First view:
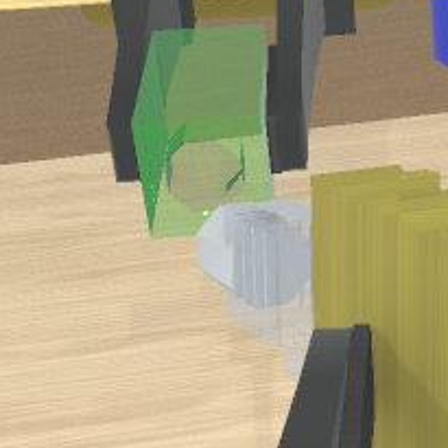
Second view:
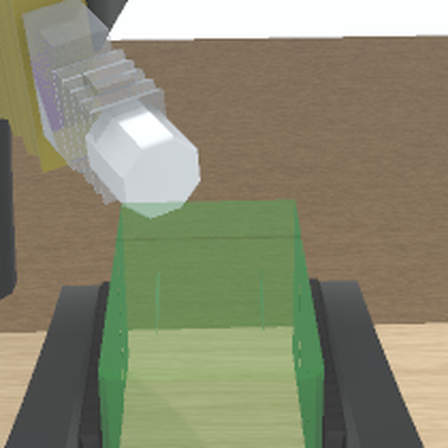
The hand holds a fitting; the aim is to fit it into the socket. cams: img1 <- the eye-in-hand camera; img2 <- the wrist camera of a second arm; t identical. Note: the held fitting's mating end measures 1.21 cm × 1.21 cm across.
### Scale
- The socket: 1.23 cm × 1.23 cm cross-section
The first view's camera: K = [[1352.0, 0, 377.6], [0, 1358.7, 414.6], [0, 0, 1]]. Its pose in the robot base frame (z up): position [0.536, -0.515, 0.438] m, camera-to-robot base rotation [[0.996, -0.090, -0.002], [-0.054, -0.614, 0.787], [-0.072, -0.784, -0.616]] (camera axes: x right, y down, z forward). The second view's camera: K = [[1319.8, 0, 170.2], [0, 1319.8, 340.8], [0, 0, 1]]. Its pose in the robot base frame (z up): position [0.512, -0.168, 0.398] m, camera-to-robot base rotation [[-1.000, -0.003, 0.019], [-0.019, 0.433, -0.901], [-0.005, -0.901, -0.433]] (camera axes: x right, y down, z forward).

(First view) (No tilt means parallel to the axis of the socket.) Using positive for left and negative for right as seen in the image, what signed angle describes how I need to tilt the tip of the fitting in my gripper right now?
-23.9°
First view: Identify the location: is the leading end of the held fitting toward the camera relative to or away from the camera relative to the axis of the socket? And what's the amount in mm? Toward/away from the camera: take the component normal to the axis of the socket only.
Toward, 4 mm
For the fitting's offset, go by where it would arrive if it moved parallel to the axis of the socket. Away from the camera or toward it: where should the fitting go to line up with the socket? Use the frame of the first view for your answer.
Away from it
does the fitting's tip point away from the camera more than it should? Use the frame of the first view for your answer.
yes
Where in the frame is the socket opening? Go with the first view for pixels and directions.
[204, 178]
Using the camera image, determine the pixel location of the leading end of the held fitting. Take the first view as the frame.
[234, 243]
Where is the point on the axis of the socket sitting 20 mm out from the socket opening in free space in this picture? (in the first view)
[197, 237]
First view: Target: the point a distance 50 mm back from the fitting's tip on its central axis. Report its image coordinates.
[407, 343]
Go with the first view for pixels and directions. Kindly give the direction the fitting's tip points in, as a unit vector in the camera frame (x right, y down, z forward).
[-0.49, -0.33, 0.81]
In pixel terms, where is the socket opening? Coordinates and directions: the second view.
[209, 279]
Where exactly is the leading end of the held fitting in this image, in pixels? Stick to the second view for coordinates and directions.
[162, 179]
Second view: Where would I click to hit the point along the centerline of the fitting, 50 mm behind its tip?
[31, 37]
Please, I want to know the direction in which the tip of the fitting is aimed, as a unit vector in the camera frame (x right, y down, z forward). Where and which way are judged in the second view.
[0.44, 0.56, -0.70]
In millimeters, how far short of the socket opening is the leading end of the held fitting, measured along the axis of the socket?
28 mm
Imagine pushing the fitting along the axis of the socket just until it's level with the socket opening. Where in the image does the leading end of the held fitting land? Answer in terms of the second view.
[156, 261]
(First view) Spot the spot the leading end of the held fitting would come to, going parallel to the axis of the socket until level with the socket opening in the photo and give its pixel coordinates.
[240, 160]
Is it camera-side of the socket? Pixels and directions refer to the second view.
Yes.
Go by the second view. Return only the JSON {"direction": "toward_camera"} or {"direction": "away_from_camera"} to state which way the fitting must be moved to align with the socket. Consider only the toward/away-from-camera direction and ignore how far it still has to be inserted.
{"direction": "away_from_camera"}
